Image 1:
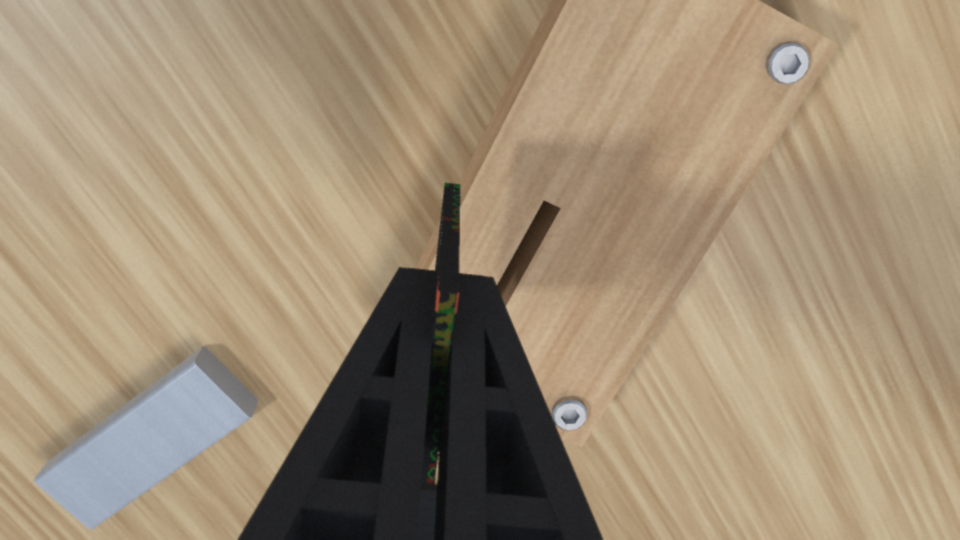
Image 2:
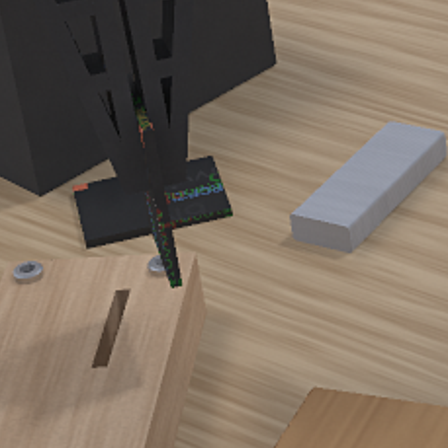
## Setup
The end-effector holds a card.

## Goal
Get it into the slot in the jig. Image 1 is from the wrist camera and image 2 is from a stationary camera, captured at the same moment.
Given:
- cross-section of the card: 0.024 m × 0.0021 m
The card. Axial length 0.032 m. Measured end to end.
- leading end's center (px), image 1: [442, 265]
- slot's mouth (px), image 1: [515, 271]
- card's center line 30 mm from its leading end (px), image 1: [436, 383]
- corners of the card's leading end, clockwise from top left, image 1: [444, 181], [460, 183], [441, 341], [426, 340]
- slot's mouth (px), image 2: [111, 327]
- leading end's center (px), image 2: [165, 255]
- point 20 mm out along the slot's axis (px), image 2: [93, 238]
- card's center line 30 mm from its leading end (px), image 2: [138, 111]
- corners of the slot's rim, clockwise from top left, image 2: [115, 290], [130, 289], [107, 367], [91, 367]
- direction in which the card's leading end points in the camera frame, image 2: [0.12, 0.90, 0.42]
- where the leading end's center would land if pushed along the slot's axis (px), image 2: [180, 331]
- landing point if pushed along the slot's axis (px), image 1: [444, 222]
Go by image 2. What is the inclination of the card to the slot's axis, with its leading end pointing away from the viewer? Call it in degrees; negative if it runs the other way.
-2.1
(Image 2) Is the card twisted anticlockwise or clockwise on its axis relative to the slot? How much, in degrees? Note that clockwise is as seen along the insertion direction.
anticlockwise, 19.5 degrees
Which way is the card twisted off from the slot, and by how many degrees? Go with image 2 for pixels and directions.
Counterclockwise, 19.5°
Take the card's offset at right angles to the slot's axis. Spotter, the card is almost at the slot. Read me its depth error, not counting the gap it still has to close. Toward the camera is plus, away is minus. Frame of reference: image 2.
+6.1 mm
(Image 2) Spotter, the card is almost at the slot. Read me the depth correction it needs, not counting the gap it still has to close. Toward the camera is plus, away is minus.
-6.1 mm
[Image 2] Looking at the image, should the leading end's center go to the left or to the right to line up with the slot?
left
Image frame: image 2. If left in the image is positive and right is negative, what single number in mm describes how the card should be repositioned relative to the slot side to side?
+12.3 mm
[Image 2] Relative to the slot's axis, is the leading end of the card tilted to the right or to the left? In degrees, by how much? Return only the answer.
right, 0.1 degrees
